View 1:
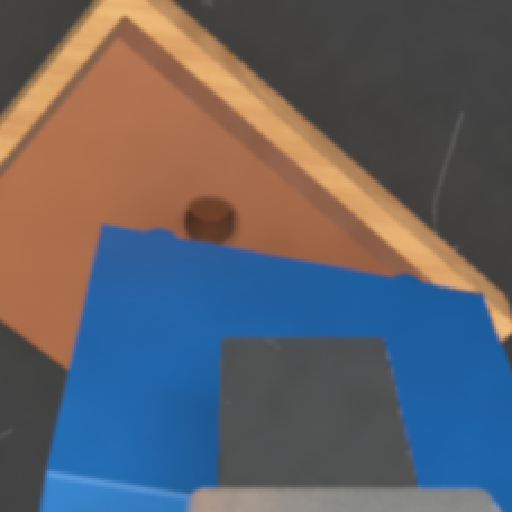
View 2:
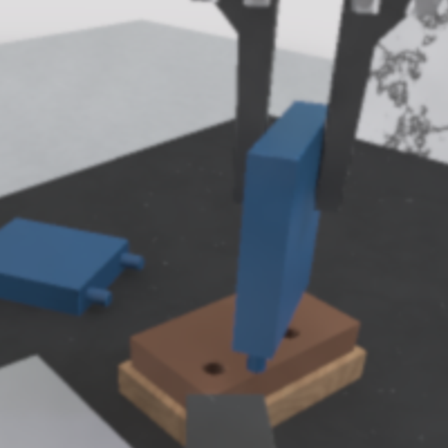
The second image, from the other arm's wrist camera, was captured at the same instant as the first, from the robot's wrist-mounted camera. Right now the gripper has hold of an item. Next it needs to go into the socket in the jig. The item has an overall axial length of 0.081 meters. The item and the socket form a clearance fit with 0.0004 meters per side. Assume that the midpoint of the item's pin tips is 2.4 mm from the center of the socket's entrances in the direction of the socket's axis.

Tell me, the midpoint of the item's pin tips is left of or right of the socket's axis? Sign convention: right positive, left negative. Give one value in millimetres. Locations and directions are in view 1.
-2.7
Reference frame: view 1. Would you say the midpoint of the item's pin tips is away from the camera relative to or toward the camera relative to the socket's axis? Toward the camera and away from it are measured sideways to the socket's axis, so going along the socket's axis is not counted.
Toward
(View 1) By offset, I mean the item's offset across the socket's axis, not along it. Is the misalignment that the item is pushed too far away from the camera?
No
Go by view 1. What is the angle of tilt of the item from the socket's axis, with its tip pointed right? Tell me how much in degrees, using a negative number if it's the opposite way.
0
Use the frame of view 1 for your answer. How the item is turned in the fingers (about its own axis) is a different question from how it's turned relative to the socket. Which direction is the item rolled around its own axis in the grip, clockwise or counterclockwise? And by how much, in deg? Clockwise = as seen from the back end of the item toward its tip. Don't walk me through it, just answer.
Clockwise, 11 degrees
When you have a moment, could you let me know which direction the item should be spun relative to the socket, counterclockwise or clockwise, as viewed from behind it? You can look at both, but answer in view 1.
Clockwise
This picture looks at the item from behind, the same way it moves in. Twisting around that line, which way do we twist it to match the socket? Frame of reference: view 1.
Clockwise.
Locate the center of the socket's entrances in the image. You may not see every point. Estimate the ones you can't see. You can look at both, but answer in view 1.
x=301, y=300
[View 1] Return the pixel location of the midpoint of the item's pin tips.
x=282, y=270
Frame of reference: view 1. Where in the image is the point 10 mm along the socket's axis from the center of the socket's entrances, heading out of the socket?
x=304, y=327
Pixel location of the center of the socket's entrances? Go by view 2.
x=252, y=348
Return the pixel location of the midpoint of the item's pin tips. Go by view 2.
x=269, y=340
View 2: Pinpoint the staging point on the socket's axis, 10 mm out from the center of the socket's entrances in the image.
x=254, y=327
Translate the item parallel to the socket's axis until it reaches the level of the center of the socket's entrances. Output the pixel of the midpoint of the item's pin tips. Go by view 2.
x=269, y=345
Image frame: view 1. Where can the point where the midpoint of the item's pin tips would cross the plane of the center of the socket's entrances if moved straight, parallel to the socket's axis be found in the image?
x=281, y=264
